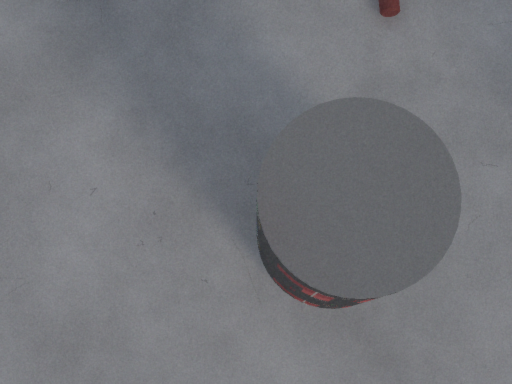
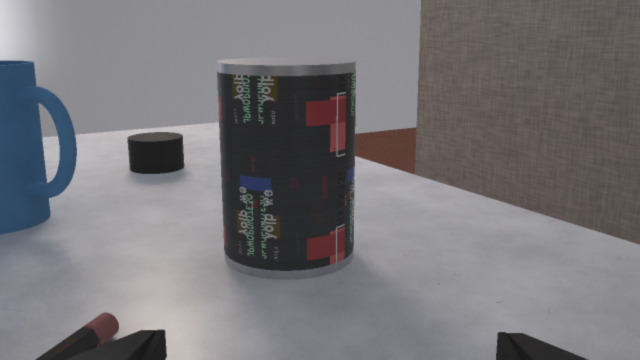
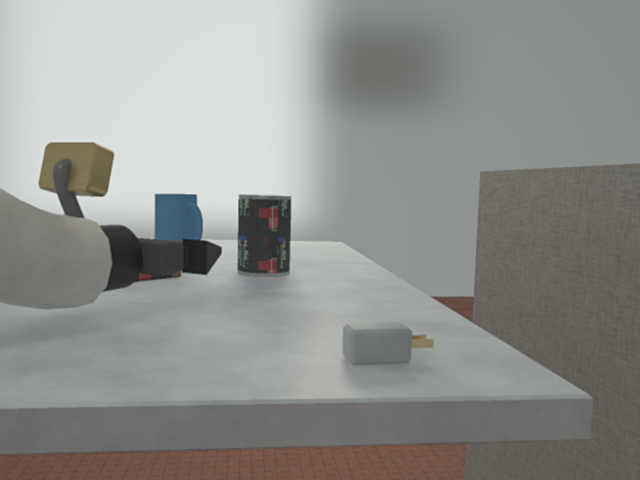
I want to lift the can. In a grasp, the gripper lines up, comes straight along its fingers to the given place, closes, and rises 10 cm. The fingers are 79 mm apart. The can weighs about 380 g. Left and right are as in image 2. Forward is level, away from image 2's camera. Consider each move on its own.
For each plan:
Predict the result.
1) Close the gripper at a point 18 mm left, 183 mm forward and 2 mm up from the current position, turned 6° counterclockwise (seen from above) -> It slips out as the fingers close.
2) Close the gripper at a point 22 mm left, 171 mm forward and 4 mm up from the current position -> It slips out as the fingers close.
